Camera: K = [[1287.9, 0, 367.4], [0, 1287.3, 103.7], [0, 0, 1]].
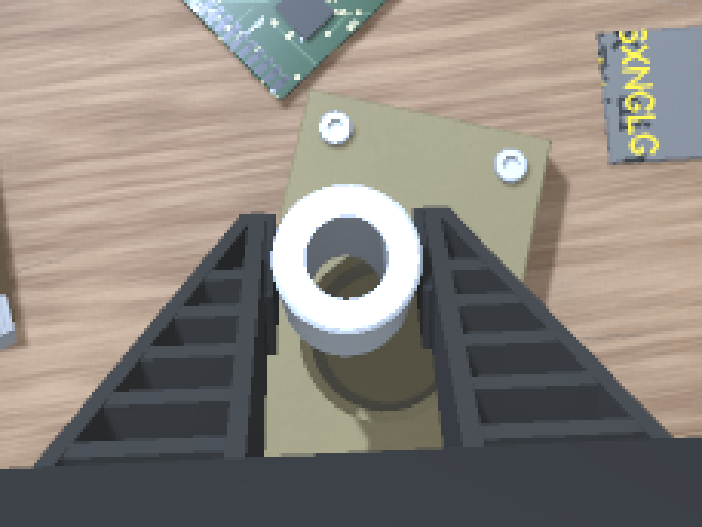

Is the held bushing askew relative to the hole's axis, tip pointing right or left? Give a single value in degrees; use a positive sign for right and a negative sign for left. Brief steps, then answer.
Tip at (346, 291)
20 mm back along its center line: (346, 266)
If it were straight, that would be at (338, 283)
The difference has a component of 8.4 px right
At about 9.14 px/mm, that's 8.4 / 9.14 = 0.9 mm
Its rear end leans asin(0.9 / 20) = 3° that way, so its tip points left
Final answer: -3
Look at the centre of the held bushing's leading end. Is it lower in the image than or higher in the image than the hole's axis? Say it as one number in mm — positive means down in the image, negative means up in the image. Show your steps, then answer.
Tip at (346, 291), hole at (384, 334)
Gap along the axis ≈ 1.0 mm
Pushed straight in, it lands at (346, 292)
Its miss has a component of 42.6 px up in the image
Scale that way ≈ 8.12 px/mm
Offset = 42.6 / 8.12 = 5.2 mm
Final answer: -5.2
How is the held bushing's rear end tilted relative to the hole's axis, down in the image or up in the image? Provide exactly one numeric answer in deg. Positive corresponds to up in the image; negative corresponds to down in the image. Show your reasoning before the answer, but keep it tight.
Tip at (346, 291)
20 mm back along its center line: (346, 266)
If it were straight, that would be at (338, 283)
The difference has a component of 17.7 px up in the image
At about 9.21 px/mm, that's 17.7 / 9.21 = 1.9 mm
Its rear end leans asin(1.9 / 20) = 5° that way, so its tip points down in the image
Final answer: +5
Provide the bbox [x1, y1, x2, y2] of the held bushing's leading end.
[282, 228, 409, 356]
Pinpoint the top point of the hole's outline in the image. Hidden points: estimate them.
(384, 259)
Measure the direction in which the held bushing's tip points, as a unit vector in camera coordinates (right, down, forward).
[-0.02, 0.28, 0.96]
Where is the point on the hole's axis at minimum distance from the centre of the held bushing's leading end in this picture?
(384, 334)
